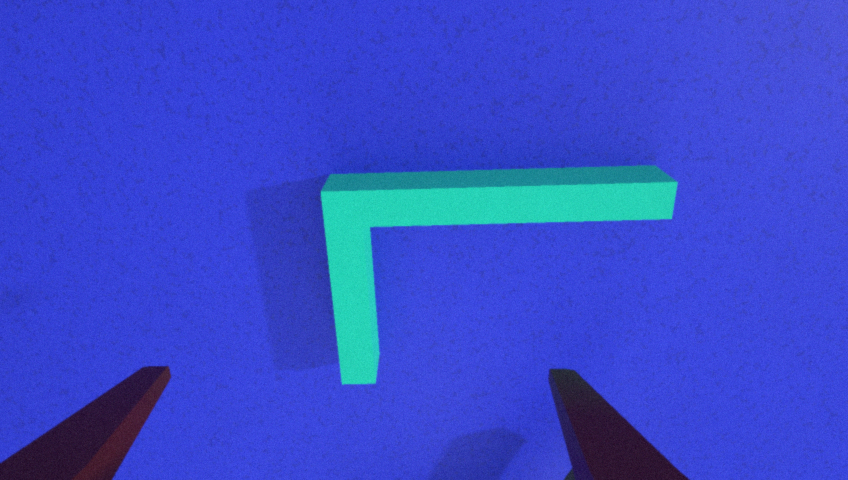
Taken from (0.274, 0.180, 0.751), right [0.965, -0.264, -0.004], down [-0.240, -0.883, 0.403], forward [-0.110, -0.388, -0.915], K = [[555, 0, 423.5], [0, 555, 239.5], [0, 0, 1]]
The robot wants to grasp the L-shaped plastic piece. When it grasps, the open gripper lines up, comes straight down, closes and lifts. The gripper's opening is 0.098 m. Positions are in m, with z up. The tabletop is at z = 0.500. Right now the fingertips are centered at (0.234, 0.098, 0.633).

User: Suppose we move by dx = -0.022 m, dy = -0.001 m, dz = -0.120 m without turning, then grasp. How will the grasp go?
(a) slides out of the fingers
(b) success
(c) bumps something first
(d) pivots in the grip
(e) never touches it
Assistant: b

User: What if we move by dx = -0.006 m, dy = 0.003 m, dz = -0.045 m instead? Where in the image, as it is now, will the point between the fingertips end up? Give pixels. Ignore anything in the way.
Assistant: (354, 283)

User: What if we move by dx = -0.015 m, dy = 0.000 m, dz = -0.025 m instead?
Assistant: (320, 331)
